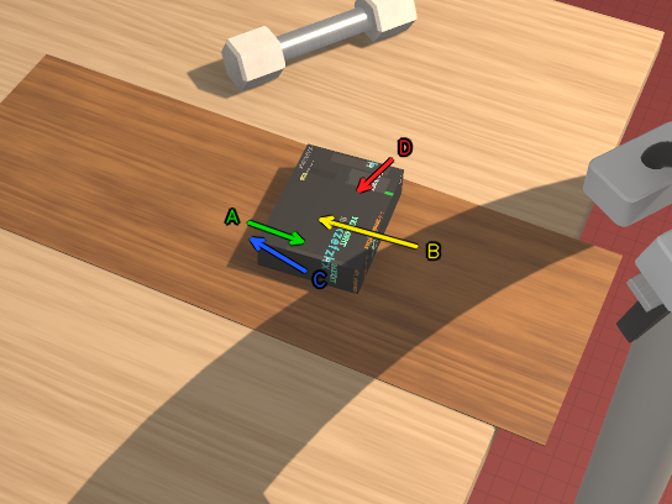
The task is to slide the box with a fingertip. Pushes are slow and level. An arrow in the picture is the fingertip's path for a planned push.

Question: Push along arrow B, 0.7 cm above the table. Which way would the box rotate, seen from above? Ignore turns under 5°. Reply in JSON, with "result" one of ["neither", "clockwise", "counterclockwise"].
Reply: {"result": "neither"}
